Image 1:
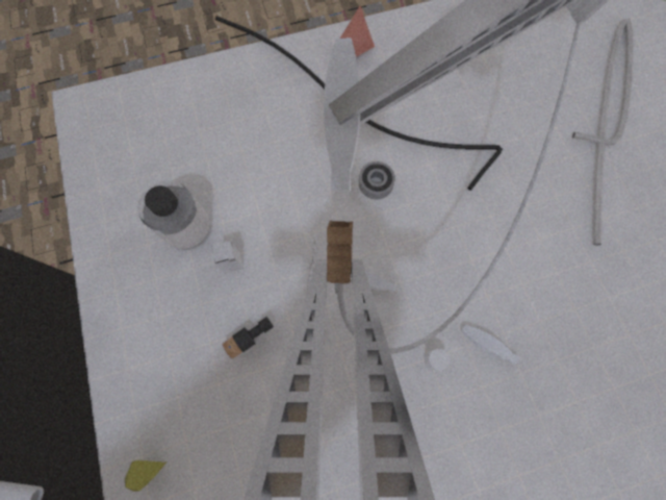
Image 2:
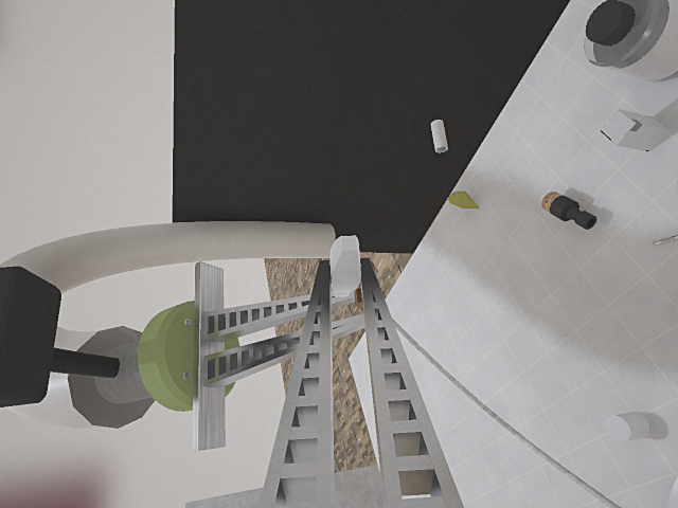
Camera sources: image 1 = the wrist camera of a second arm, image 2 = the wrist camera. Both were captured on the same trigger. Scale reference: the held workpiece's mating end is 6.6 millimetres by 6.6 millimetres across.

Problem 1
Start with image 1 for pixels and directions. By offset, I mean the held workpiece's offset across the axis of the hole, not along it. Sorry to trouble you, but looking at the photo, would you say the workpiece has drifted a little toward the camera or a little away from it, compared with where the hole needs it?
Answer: toward
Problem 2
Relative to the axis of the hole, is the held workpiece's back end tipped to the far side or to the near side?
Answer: Far side
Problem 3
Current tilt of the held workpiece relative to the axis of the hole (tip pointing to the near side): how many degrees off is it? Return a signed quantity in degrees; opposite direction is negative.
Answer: 21.3
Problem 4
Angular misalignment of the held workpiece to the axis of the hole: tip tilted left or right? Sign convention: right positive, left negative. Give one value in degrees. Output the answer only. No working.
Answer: 0.0
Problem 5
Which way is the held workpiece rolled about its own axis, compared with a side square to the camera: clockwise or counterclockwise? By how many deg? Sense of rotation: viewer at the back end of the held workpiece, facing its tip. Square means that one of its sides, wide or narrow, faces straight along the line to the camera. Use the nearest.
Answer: Clockwise, 3.9°
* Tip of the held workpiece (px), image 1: (341, 190)
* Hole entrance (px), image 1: (340, 224)
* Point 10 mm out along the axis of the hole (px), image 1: (340, 199)
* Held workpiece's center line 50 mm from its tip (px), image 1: (343, 51)
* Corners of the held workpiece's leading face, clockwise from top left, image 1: (331, 189), (349, 189), (350, 192), (332, 191)
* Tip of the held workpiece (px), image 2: (341, 290)
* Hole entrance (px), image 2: (363, 294)
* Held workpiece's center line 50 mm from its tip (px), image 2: (348, 247)
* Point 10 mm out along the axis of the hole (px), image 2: (358, 289)
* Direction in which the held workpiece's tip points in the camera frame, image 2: [-0.06, 0.38, 0.92]
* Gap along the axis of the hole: 15 mm
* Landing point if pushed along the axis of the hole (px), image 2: (350, 297)
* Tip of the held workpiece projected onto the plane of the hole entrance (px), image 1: (340, 230)
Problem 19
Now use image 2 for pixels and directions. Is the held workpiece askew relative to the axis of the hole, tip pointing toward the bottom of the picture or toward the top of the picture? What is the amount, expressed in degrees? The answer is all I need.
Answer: Down, 2.7°
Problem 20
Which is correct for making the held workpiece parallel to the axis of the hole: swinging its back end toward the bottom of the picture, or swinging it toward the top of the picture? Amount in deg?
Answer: Down, 2.7°
